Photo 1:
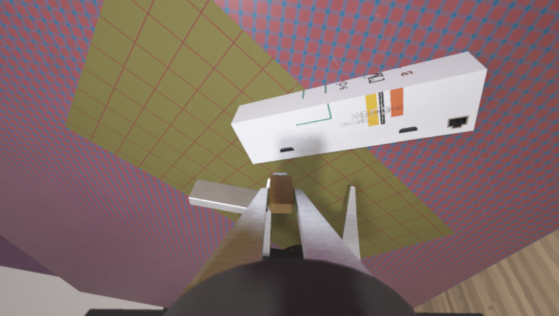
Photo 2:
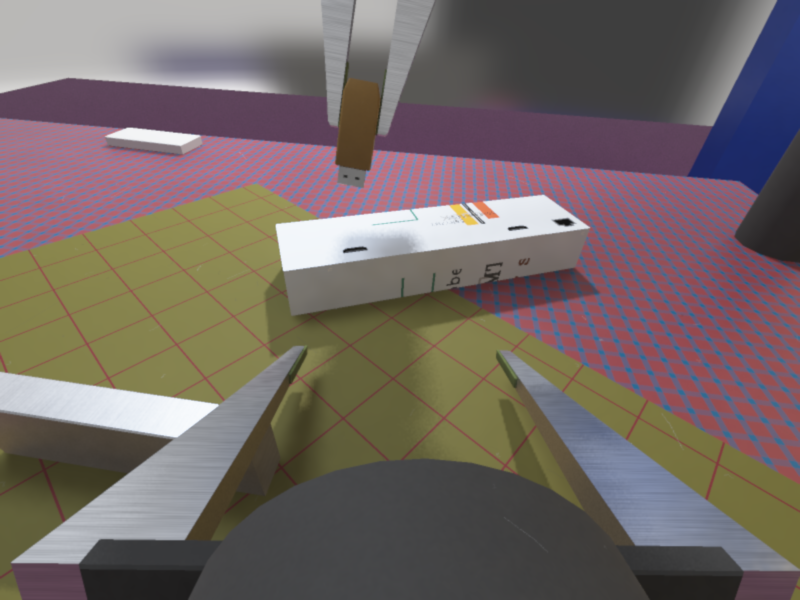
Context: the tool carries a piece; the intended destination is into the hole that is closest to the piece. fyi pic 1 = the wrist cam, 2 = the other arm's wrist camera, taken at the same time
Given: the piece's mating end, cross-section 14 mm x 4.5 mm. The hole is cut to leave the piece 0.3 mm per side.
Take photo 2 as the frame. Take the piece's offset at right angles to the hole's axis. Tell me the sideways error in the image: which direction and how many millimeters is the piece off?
Left, 0.9 mm
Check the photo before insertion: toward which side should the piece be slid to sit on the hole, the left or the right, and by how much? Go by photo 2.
The right, 0.9 mm
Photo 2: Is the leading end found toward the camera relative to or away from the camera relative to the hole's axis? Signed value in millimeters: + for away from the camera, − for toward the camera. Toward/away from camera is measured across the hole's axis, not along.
3.7
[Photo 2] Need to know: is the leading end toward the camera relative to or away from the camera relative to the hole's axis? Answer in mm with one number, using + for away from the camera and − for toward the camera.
3.7
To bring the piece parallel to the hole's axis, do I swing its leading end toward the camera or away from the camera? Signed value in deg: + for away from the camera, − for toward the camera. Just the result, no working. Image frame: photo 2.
19
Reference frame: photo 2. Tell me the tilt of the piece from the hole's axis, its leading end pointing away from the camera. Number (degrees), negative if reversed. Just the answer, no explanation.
-19
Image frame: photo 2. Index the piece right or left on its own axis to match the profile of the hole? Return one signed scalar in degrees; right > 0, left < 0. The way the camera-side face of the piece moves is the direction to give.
19
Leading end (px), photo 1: x=280, y=174
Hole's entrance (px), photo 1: x=286, y=149
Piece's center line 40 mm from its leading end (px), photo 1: x=281, y=200
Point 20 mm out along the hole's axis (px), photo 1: x=284, y=164
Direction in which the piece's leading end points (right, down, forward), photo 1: [-0.01, -0.40, 0.91]
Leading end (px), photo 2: x=350, y=185
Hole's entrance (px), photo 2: x=354, y=249
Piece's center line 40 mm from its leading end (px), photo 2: x=361, y=103
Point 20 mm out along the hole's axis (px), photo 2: x=353, y=218
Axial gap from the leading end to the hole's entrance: 37.2 mm
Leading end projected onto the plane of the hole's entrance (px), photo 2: x=353, y=246
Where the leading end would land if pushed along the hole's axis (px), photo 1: x=285, y=146
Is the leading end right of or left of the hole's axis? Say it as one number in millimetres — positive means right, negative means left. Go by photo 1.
-1.8
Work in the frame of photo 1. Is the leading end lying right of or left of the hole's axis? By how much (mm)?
Left, 1.8 mm
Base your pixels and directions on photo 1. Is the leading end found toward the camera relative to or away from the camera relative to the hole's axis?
Toward
